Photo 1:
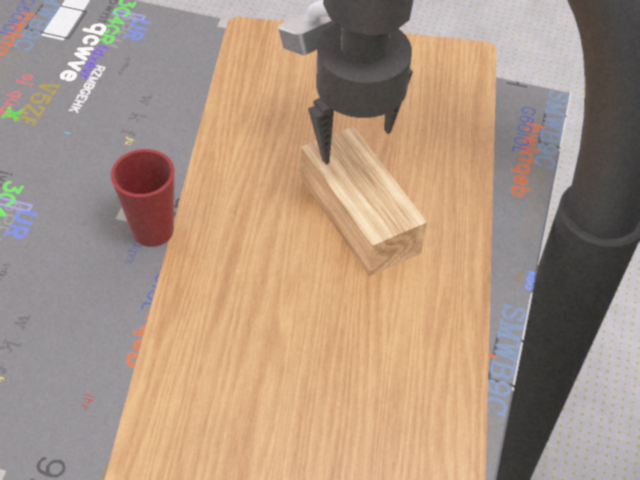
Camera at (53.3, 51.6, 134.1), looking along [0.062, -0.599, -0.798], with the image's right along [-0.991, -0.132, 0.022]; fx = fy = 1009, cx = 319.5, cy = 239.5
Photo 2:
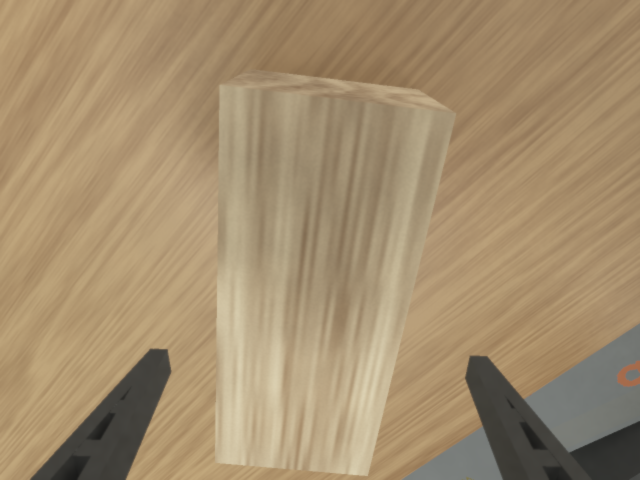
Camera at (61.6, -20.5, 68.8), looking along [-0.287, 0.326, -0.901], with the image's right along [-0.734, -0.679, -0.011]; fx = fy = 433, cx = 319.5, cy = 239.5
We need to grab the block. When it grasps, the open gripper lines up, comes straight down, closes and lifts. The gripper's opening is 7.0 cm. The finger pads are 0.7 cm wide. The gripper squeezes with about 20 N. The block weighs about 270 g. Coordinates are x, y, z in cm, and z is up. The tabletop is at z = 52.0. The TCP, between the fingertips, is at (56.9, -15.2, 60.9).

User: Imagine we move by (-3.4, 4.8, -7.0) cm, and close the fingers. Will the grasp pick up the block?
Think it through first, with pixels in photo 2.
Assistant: Open fingertips: (224, 353) and (383, 356)
Their height above the table: 1.8 cm
Way in: clear.
The fingers overlap it by 3.3 cm from their tips.
Width at the pads: 6.2 cm
Once gripped, the pads press on it about 5° from head-on.
Weight: about 270 g
Center of mass: (312, 283), 4.1 cm horizontally from the middle of where it's gripped
The pads can hold that.
Answer: Yes.

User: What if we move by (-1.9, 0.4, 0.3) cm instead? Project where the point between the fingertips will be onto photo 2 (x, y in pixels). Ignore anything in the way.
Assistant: (362, 421)

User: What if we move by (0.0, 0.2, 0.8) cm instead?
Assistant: (310, 394)
